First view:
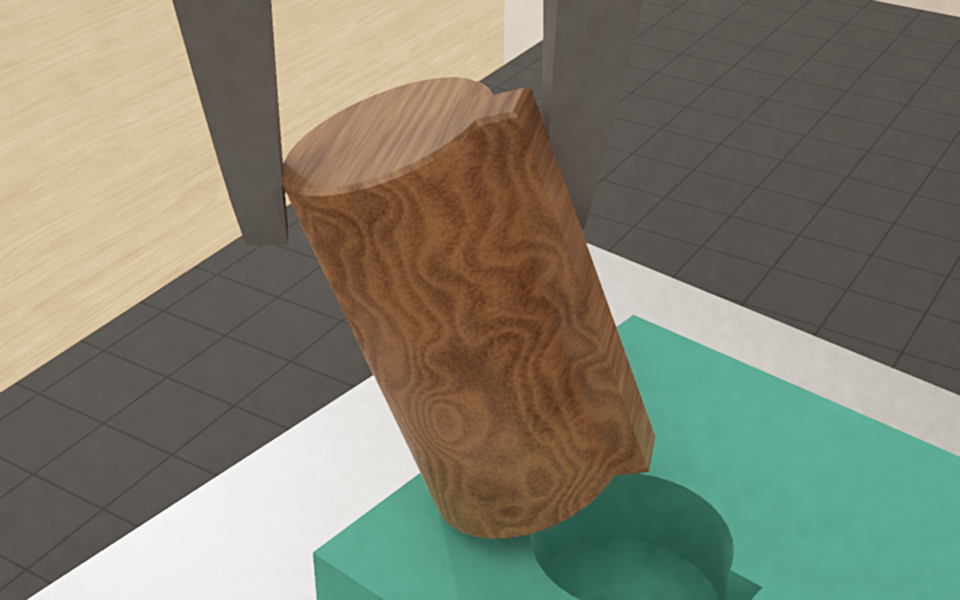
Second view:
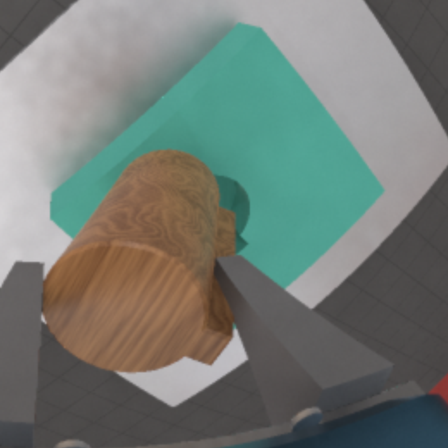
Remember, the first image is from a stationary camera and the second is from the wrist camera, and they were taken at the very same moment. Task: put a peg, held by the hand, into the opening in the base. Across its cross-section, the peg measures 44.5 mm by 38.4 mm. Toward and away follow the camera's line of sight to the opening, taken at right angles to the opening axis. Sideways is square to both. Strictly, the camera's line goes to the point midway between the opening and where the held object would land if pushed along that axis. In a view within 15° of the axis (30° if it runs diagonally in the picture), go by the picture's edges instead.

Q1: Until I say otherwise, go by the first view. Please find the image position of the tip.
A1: (528, 471)
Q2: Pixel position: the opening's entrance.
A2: (631, 538)
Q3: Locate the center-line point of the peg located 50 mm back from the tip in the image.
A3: (439, 260)
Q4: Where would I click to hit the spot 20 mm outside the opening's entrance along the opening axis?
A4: (639, 457)
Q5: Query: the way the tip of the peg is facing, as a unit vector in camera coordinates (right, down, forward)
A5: [0.34, 0.81, 0.48]
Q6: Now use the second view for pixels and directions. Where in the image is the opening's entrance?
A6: (204, 218)
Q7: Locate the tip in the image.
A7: (167, 197)
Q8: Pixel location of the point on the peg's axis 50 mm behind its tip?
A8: (142, 261)
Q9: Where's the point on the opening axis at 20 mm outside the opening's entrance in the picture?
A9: (220, 243)
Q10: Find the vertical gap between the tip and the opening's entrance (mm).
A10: 6.4 mm
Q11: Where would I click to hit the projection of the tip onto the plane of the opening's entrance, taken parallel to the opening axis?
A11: (163, 190)
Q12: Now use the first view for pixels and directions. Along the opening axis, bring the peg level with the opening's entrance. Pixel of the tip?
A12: (527, 496)
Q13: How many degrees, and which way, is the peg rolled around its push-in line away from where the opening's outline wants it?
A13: 26° counterclockwise.
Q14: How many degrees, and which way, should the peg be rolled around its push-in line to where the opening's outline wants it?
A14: 26° clockwise.
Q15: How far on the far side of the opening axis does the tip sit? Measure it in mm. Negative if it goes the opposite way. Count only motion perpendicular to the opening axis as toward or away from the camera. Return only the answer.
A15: 9.7
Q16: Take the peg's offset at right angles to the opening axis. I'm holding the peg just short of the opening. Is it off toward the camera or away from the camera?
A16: It's off away from the camera.
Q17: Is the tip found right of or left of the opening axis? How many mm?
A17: Left, 20.6 mm
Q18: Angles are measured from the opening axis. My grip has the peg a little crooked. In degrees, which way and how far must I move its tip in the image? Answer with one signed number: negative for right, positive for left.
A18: 20°
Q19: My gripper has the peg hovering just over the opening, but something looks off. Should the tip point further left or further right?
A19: Further left.
